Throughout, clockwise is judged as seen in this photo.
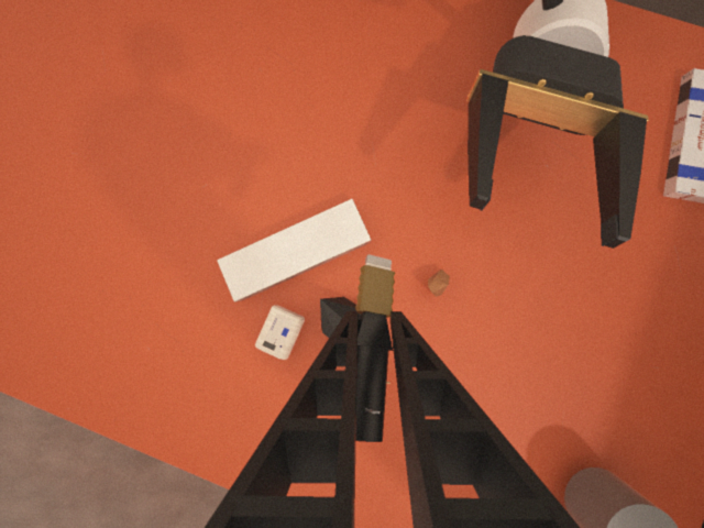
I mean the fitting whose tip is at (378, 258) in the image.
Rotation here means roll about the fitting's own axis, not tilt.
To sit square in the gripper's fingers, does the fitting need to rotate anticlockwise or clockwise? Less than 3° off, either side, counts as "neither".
anticlockwise

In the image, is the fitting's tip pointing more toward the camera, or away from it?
away

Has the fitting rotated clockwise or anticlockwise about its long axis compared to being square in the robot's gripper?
clockwise
